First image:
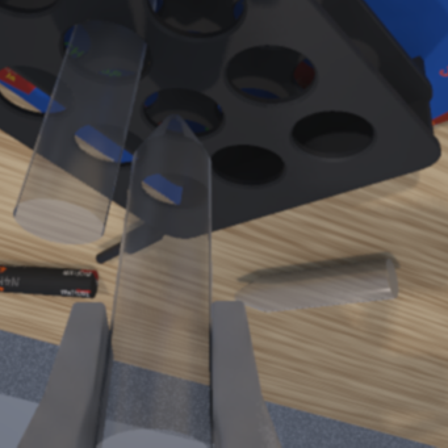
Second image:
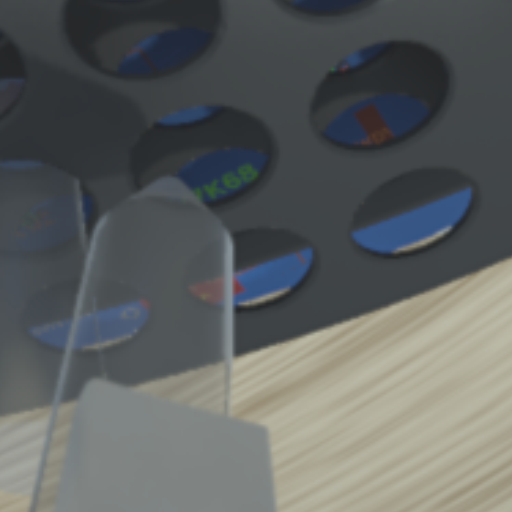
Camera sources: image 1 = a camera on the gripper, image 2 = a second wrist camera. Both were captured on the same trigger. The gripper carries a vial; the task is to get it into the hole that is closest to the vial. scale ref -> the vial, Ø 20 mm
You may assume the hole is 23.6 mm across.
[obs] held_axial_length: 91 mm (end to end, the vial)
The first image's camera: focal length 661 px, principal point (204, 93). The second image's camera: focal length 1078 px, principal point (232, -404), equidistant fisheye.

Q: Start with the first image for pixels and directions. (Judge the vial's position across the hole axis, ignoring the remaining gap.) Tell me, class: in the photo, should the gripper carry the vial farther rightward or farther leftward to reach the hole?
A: It should carry it farther rightward.
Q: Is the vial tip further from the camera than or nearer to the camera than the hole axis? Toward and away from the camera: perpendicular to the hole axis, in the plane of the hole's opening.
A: nearer
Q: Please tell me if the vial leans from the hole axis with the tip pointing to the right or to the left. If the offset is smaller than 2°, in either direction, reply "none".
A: left
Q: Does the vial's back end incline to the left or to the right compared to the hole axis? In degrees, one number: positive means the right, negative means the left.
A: +4
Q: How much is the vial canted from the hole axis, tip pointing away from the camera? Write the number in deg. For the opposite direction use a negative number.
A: +16
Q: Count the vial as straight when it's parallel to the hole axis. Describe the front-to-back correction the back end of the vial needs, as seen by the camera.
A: Leaning away from the camera
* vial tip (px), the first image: (174, 121)
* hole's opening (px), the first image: (182, 116)
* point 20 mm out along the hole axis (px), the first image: (173, 174)
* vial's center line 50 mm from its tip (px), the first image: (165, 263)
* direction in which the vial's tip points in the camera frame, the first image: [0.00, -0.58, 0.82]
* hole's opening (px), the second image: (202, 163)
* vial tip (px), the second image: (169, 189)
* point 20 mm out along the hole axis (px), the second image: (225, 247)
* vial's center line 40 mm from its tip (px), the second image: (150, 346)
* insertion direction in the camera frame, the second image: [-0.19, -0.20, 0.96]
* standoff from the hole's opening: 7 mm
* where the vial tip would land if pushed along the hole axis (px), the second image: (163, 161)
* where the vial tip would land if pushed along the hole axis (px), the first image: (177, 102)
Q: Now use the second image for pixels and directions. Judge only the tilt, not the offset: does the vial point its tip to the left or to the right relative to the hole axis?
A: right
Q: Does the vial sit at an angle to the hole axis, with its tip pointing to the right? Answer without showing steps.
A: yes
